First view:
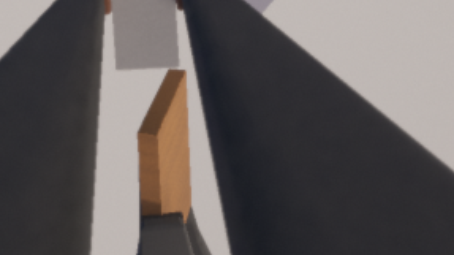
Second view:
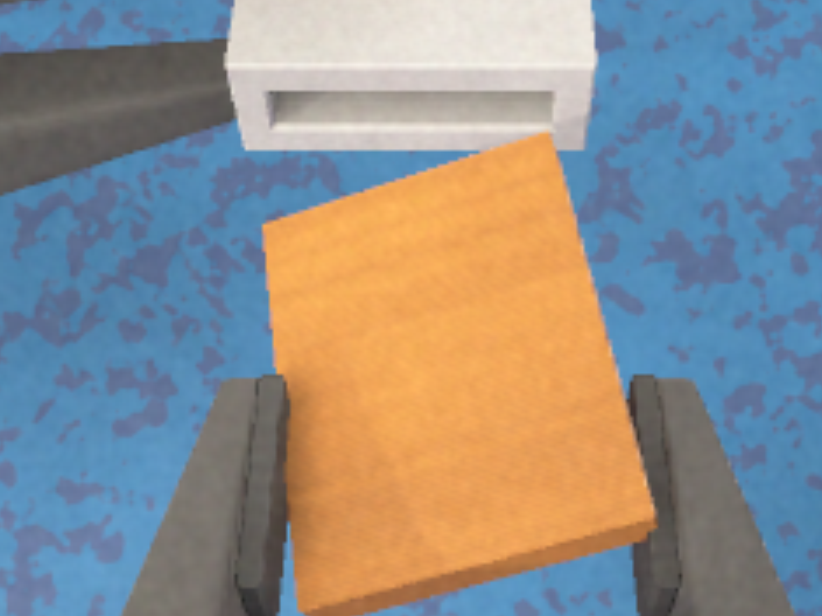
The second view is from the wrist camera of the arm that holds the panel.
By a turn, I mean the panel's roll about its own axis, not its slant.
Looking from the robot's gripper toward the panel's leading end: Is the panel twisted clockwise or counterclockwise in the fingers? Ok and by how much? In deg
counterclockwise, 17°

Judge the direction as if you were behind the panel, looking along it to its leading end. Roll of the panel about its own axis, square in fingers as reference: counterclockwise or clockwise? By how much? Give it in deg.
counterclockwise, 17°

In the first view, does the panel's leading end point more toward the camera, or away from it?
toward

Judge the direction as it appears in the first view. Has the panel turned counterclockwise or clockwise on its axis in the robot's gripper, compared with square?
clockwise
